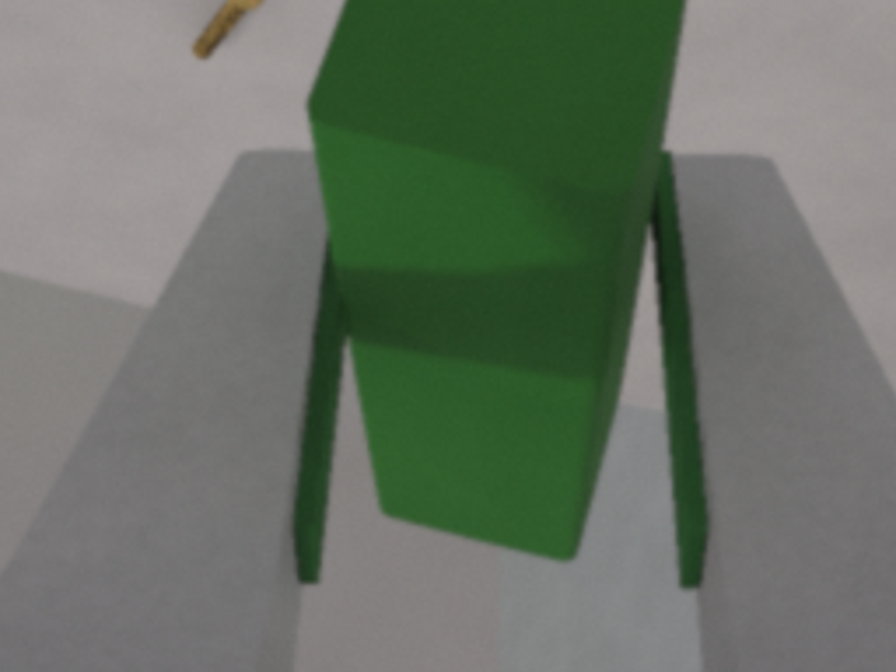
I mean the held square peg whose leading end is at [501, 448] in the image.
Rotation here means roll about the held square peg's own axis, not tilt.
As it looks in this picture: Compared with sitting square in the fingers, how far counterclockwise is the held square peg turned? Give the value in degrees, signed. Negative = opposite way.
-14

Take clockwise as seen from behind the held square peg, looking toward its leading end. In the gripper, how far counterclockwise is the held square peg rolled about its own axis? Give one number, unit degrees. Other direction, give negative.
-14

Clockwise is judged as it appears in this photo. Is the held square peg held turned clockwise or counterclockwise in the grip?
Clockwise
